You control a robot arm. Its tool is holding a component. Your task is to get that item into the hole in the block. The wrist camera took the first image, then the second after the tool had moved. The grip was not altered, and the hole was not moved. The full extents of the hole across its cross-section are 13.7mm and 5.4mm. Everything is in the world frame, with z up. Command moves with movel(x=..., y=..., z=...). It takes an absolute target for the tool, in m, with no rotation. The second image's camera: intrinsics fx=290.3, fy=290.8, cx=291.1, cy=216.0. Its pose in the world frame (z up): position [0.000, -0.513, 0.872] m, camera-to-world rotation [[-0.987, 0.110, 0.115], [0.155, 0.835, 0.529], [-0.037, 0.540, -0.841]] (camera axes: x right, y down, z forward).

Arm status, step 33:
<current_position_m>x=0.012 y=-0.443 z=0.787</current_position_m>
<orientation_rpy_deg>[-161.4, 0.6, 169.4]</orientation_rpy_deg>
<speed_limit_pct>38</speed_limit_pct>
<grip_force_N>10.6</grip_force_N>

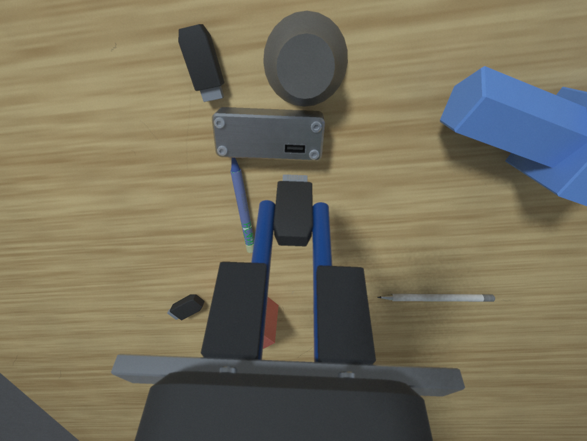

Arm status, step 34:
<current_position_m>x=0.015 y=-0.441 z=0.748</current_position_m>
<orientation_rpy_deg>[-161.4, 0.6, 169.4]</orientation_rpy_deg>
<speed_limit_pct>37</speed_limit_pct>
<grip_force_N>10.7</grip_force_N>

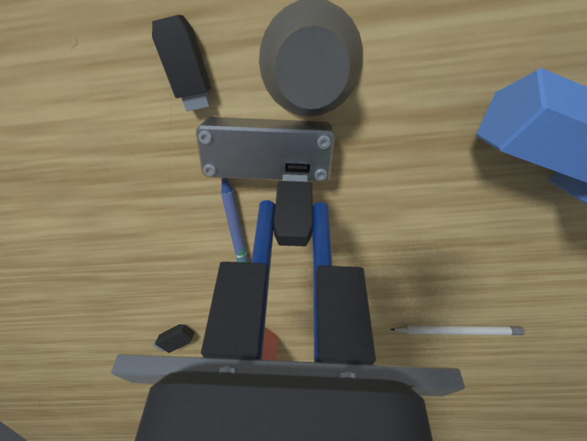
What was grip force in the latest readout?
10.7 N
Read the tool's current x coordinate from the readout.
0.015
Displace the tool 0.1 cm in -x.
movel(x=0.014, y=-0.441, z=0.748)
